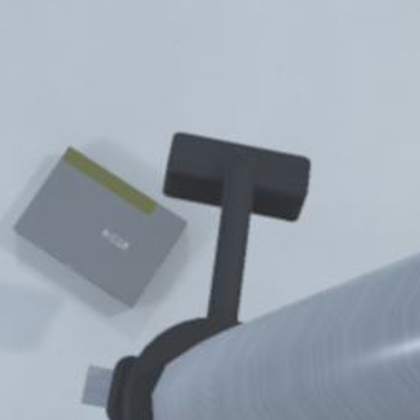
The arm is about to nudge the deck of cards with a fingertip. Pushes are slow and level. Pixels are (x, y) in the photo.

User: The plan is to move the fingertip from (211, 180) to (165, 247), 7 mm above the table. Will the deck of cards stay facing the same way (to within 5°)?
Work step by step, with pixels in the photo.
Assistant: In the photo, it goes mostly down.
The center of mass is at (100, 227).
The push's line passes right of the center of mass.
Pushing down, right of the center of mass, turns it clockwise.
Answer: No
